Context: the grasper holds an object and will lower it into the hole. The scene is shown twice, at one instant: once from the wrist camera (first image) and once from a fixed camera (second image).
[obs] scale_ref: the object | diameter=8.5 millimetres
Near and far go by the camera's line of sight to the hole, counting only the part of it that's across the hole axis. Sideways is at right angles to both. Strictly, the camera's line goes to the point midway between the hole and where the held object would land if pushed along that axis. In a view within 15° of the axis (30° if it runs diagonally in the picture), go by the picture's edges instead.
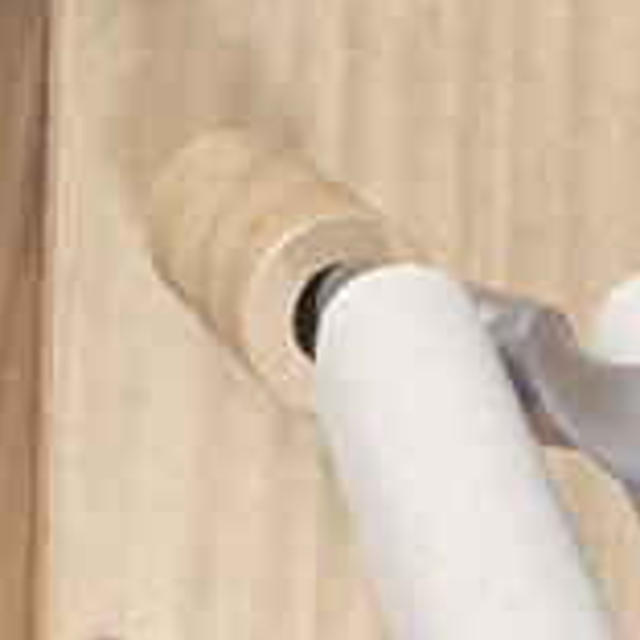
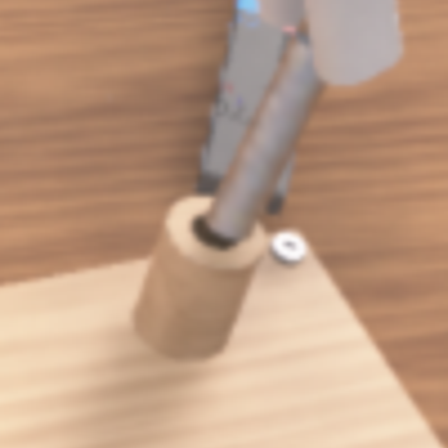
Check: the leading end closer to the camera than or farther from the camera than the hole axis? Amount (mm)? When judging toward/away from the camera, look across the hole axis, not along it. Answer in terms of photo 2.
Closer, 0.4 mm
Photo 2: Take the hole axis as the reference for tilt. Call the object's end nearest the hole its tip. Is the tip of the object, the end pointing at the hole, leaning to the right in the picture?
No
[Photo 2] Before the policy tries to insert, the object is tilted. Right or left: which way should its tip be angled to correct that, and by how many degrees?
Right, 5 degrees
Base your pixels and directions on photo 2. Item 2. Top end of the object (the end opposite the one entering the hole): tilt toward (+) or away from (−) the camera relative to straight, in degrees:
-18°
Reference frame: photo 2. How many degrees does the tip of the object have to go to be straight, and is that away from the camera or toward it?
18°, away from the camera
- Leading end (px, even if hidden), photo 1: [366, 311]
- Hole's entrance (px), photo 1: [344, 317]
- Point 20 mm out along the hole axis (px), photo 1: [463, 420]
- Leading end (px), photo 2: [226, 230]
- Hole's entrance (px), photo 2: [216, 230]
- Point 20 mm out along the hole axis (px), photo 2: [248, 145]
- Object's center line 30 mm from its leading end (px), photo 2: [300, 78]
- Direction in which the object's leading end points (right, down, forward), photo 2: [-0.31, 0.80, 0.51]
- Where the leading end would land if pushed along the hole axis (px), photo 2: [224, 235]
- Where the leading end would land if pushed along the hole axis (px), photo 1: [359, 305]
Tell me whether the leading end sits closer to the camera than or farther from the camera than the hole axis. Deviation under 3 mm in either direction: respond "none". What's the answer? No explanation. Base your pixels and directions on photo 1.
none
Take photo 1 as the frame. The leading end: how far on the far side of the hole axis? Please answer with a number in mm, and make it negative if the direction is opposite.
0.5
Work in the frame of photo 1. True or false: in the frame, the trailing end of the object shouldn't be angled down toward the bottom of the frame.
False
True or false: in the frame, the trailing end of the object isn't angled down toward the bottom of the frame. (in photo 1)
True
